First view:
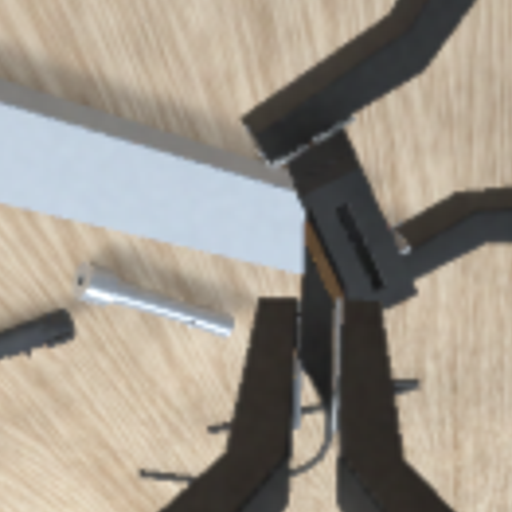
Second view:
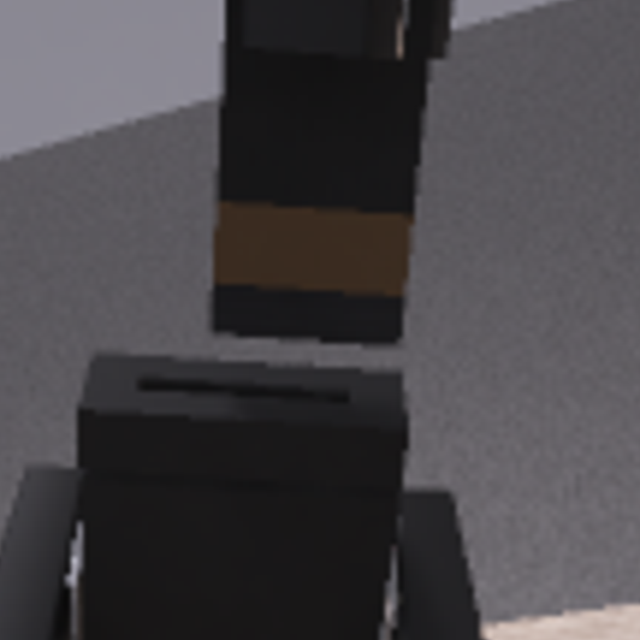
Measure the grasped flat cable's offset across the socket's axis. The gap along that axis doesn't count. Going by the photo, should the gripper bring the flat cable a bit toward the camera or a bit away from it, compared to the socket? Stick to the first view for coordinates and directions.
A bit away from the camera, 4.1 mm.

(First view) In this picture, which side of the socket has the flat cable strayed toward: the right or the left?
It has strayed toward the left.

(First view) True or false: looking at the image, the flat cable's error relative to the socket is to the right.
False

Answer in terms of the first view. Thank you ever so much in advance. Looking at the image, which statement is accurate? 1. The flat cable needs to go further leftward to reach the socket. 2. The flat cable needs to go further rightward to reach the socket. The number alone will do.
2

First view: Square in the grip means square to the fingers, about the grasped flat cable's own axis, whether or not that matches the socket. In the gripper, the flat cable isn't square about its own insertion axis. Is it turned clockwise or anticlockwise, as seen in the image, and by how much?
anticlockwise, 23°

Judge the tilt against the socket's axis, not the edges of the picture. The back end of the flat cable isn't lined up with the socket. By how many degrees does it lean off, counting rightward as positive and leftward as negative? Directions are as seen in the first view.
-12°

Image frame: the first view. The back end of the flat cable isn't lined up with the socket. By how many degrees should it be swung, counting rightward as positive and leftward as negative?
+12°

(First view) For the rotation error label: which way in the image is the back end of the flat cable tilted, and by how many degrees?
Left, 12°
